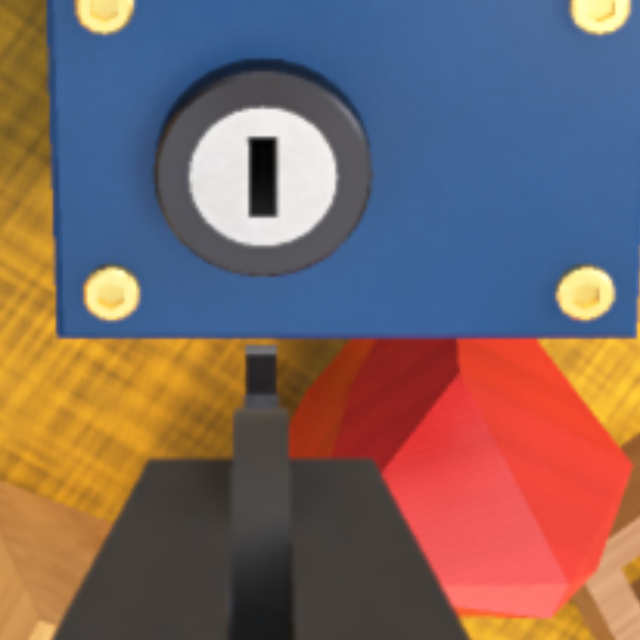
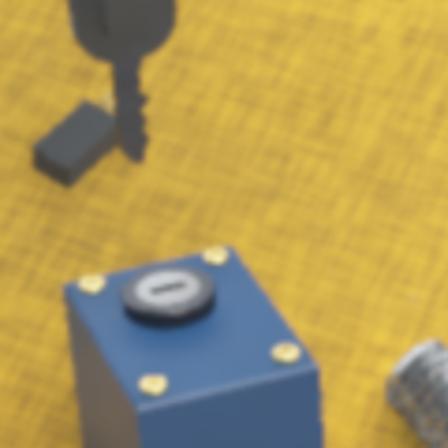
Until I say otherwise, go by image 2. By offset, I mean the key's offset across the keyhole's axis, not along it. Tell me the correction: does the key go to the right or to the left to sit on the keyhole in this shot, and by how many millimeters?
To the right, 3.3 millimeters
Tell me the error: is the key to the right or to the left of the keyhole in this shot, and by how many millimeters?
To the left, 3.3 millimeters
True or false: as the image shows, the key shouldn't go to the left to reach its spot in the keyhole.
True
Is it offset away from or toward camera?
Toward
